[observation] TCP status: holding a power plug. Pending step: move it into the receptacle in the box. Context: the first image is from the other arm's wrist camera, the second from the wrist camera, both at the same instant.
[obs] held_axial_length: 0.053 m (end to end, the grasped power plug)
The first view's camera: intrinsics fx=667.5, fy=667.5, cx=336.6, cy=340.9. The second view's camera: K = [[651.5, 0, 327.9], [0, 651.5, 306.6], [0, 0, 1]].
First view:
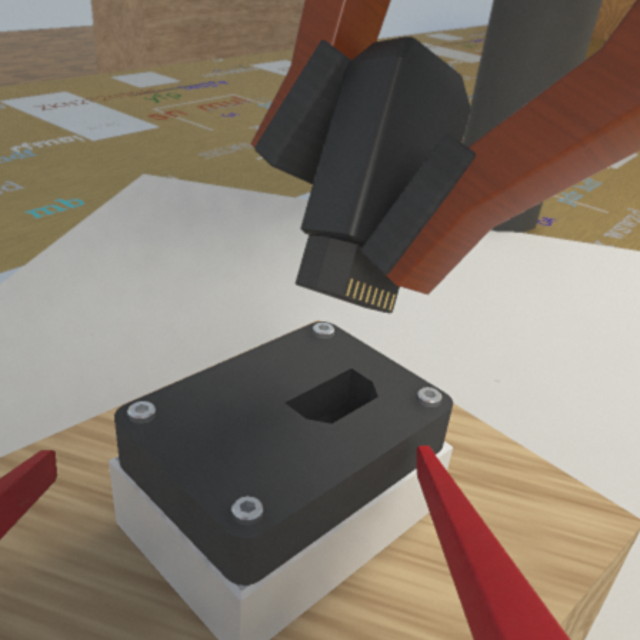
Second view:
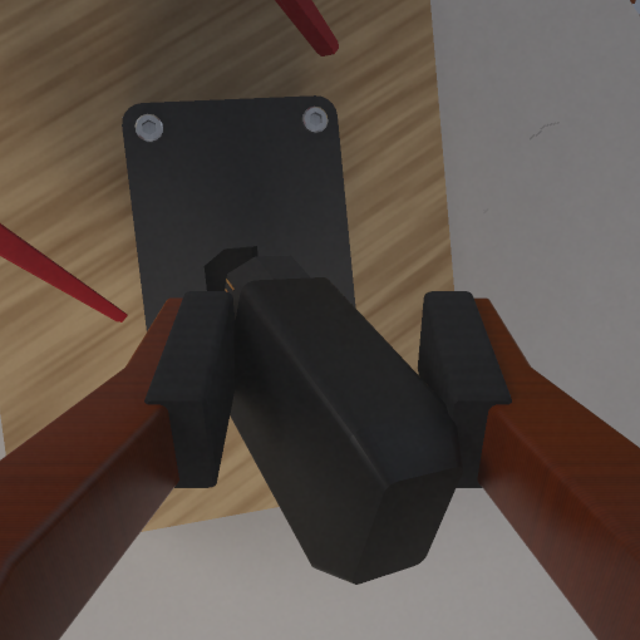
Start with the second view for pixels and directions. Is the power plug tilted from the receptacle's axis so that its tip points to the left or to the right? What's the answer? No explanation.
Left
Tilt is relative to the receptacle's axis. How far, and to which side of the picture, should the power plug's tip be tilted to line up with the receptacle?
16° to the right
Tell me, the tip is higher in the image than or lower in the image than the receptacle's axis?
Lower
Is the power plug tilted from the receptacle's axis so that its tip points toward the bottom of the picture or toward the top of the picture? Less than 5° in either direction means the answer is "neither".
Up
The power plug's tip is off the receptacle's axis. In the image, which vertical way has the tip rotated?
Up
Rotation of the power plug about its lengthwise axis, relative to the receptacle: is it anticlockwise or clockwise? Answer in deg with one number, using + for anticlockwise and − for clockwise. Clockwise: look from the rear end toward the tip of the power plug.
-8
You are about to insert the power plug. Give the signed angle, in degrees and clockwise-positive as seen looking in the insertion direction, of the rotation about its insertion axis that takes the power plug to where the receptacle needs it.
-8°
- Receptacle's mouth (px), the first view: [337, 397]
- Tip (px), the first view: [349, 301]
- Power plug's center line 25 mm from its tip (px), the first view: [381, 187]
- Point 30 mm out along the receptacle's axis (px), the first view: [350, 283]
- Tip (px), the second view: [250, 308]
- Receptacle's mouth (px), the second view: [235, 298]
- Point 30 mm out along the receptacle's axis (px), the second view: [250, 304]
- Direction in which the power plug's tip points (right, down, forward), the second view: [-0.46, -0.52, 0.72]
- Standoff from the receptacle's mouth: 25.1 mm
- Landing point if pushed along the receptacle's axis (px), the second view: [238, 301]
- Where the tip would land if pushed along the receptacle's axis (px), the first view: [338, 394]
